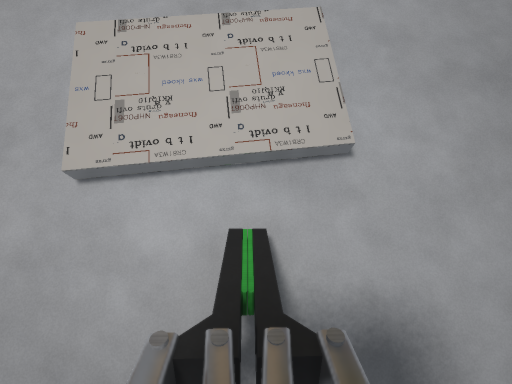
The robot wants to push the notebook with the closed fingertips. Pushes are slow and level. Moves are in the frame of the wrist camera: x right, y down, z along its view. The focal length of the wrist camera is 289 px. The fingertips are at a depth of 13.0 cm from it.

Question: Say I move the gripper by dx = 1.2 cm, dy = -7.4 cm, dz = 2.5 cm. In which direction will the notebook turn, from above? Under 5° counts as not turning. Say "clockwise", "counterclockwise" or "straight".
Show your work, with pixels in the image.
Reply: The push goes from [247, 238] to [271, 92].
In the image, it goes mostly up.
The center of mass is at [208, 86].
The push's line passes right of the center of mass.
Pushing up, right of the center of mass, turns it counterclockwise.
Answer: counterclockwise

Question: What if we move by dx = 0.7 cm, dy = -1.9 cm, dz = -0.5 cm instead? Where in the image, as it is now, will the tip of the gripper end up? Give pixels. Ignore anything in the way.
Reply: [263, 197]

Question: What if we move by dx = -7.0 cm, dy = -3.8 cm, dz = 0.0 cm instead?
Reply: [91, 153]
